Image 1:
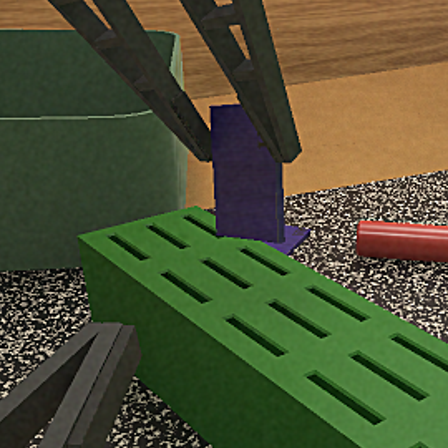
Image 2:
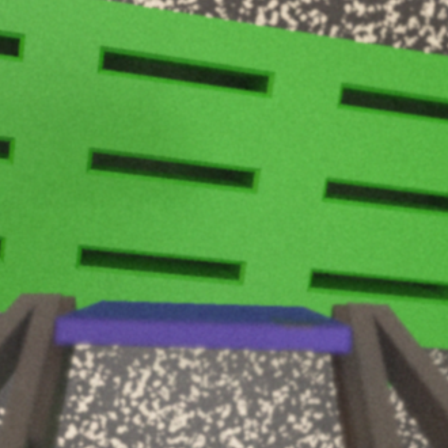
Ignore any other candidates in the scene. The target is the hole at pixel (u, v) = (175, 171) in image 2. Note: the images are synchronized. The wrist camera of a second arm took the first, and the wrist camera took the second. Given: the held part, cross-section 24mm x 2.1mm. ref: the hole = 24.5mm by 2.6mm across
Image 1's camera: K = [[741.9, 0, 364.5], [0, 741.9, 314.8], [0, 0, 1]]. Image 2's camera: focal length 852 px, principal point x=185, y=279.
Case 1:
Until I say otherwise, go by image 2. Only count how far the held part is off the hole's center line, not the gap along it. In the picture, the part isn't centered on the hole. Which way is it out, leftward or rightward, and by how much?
Leftward, 1.7 mm
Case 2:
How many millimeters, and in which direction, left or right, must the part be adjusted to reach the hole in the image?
1.7 mm, right
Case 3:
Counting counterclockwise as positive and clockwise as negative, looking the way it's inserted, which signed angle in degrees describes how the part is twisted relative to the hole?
5°
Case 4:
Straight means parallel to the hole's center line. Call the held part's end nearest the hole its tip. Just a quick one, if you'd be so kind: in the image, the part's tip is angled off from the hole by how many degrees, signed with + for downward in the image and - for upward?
+11°
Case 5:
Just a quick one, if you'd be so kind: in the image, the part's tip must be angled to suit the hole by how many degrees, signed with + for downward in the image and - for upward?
-11°
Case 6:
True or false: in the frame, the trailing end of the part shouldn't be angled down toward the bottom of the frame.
False
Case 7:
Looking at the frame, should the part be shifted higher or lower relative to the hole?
Higher
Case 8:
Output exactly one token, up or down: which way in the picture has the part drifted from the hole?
down
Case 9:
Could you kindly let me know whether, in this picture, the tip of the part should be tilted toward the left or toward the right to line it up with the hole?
The tip should be tilted toward the left.
